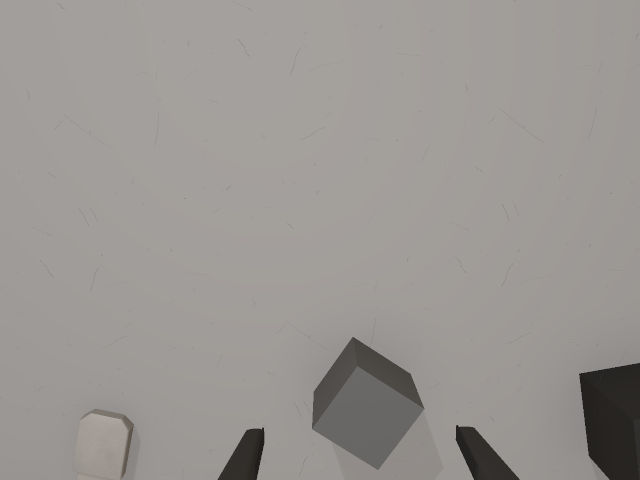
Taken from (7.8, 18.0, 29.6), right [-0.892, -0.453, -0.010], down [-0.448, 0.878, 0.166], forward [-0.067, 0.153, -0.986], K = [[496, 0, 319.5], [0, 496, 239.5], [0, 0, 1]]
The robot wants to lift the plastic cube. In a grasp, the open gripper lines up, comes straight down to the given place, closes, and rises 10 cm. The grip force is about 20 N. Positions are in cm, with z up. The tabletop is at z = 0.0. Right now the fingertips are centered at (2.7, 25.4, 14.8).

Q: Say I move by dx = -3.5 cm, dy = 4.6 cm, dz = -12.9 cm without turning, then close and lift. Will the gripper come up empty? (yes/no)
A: no

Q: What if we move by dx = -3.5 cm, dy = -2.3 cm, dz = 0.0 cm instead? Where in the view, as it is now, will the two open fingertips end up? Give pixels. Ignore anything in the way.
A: (394, 421) and (587, 419)

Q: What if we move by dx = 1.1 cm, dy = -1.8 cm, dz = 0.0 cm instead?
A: (256, 374) and (452, 372)

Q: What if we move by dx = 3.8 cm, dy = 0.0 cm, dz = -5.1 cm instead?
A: (198, 329) and (345, 327)
